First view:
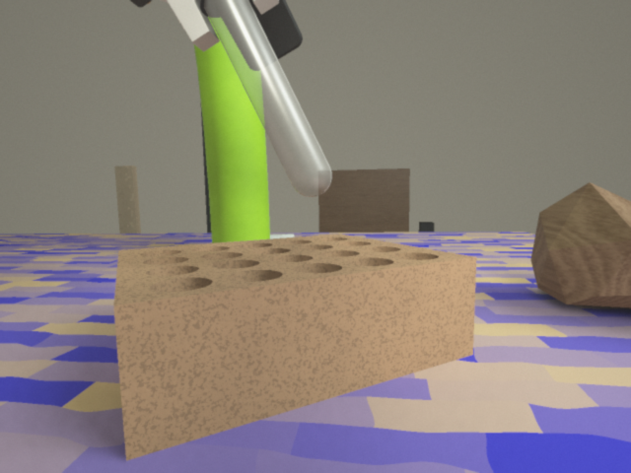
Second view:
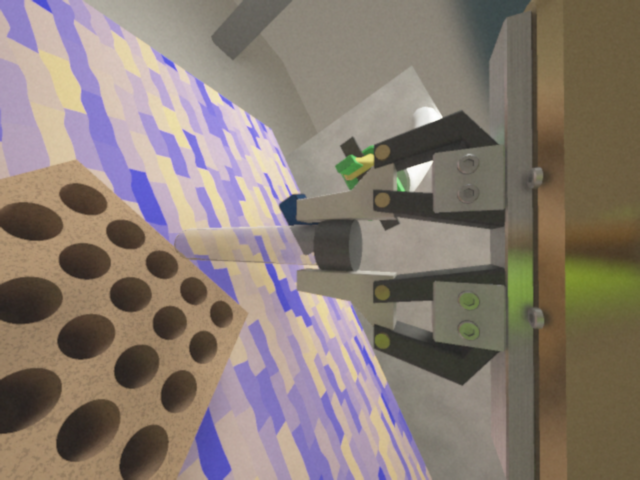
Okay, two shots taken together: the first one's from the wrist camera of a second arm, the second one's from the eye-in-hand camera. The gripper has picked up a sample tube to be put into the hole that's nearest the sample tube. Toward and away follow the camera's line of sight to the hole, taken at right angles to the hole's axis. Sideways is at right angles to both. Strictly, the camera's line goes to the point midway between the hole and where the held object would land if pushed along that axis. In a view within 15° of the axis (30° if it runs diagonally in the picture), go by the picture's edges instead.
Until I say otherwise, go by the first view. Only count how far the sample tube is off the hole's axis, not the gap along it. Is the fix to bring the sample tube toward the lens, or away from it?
Toward the lens, 5.6 mm.

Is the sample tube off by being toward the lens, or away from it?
Away from the lens, 5.6 mm.

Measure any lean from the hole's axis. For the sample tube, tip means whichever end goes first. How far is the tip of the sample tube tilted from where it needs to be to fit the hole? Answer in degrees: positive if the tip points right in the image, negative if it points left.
+25°

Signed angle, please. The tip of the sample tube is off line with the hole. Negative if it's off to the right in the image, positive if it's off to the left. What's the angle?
-25°

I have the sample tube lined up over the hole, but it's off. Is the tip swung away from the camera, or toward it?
Toward the camera.

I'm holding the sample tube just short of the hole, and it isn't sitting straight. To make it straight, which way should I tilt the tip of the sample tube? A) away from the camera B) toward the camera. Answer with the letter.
A
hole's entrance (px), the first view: x=317, y=267
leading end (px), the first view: x=320, y=194
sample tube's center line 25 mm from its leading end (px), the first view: x=290, y=134
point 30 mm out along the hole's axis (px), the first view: x=316, y=185
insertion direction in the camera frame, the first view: [0.02, 0.99, 0.12]
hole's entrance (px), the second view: x=162, y=264
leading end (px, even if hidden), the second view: x=181, y=244
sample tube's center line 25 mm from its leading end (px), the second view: x=217, y=244
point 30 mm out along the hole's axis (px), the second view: x=195, y=242
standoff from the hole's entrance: 26.9 mm
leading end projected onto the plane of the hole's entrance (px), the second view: x=152, y=264
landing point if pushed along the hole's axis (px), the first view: x=321, y=264
